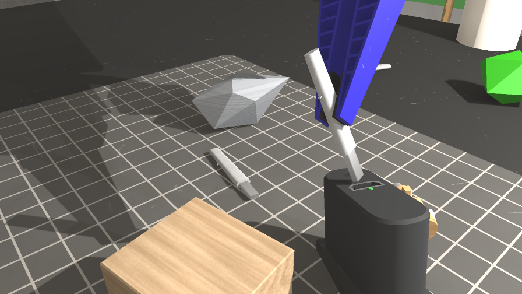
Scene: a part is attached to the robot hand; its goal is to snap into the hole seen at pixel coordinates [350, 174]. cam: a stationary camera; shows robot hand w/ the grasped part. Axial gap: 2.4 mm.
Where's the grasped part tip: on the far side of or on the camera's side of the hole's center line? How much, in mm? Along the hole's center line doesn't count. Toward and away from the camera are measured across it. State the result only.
11 mm to the camera's side

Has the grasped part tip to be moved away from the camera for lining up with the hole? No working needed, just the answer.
Yes

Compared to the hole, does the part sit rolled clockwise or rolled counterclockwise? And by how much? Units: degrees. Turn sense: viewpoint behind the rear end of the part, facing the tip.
Hard to tell from this view: somewhere between 26 deg counterclockwise and 60 deg counterclockwise. I'd look again from closer, or from another side.

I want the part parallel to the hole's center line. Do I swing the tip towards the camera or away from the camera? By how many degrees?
9 deg towards

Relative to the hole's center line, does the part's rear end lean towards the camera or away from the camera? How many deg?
9 deg towards

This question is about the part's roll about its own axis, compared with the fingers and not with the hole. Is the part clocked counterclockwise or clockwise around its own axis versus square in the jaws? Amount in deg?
Unclear from this view: somewhere between 25 deg clockwise and 9 deg counterclockwise. I'd look again from closer, or from another side.

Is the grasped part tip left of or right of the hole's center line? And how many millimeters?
4 mm right

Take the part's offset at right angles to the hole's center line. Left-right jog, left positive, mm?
4 mm

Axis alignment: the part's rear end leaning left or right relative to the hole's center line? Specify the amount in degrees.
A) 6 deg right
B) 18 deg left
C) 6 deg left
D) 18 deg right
B

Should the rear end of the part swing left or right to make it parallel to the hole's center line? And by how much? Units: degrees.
18 deg right
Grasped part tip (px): (358, 178)
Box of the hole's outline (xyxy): [342, 172, 358, 176]
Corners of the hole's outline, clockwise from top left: (342, 174), (354, 172), (358, 174), (345, 176)
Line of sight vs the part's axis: 61 deg
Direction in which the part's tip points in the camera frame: [0.39, 0.85, 0.35]
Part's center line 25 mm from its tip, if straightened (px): (358, 128)
